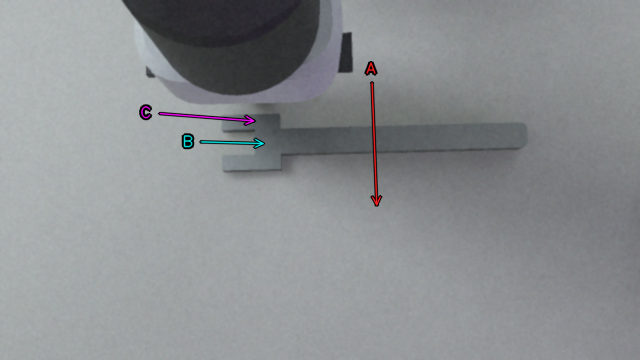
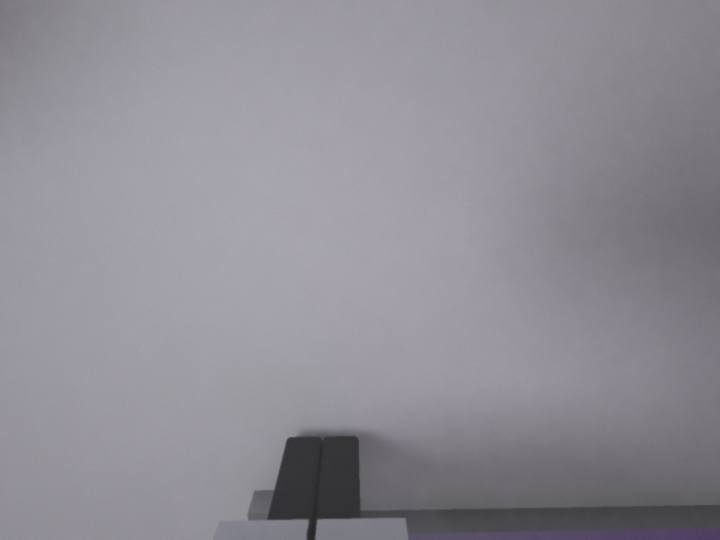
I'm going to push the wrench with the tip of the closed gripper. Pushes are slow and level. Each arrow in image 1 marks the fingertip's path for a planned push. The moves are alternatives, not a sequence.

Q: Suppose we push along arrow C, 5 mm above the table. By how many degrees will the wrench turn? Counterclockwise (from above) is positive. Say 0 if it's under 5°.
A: 0

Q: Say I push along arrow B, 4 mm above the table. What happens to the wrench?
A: It slides along with almost no turn.

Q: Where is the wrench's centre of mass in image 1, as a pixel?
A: [360, 140]
